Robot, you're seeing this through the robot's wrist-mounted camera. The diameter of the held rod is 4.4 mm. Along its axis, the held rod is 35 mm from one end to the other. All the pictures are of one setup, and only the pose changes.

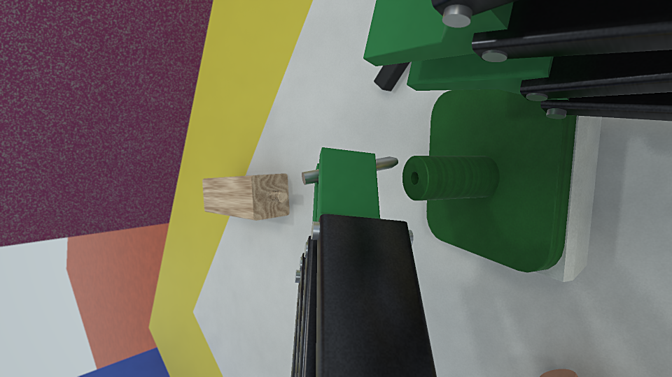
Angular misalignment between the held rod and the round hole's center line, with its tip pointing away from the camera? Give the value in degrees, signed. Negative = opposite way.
-3.7
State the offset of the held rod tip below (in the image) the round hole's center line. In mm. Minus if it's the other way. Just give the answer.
-6.3
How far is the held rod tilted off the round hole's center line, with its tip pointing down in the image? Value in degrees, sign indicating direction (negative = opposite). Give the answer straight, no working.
-9.1
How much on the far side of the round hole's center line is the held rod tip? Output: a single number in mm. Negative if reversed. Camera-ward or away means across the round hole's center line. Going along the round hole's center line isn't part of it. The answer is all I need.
3.6
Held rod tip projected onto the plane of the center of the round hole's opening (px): (408, 161)
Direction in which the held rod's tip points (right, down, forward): [0.94, -0.19, 0.29]

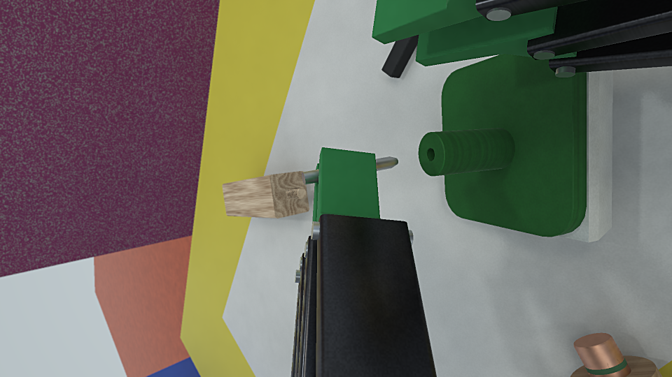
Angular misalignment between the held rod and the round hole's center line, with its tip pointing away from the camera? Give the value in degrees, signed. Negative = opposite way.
-1.8
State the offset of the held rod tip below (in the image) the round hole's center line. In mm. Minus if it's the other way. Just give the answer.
1.4
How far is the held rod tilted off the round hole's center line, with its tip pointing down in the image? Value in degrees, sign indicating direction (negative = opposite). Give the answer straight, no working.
-4.9
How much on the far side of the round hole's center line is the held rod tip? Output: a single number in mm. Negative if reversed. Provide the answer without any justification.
2.5
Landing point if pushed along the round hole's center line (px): (426, 158)
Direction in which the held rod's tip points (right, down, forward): [0.94, -0.19, 0.29]
